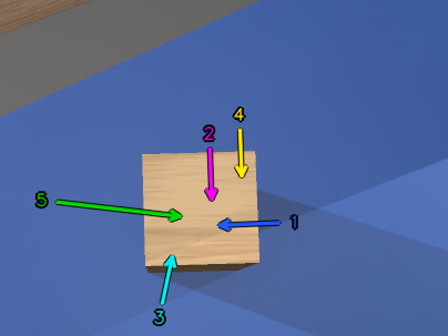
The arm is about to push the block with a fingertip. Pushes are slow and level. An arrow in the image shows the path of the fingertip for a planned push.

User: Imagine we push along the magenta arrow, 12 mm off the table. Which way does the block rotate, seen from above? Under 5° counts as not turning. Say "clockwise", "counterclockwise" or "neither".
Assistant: clockwise

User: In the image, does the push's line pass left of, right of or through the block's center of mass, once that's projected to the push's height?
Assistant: Right of it

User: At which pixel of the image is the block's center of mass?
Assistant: [195, 218]

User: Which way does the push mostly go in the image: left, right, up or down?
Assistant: down

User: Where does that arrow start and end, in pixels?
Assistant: From [209, 148] to [211, 198]
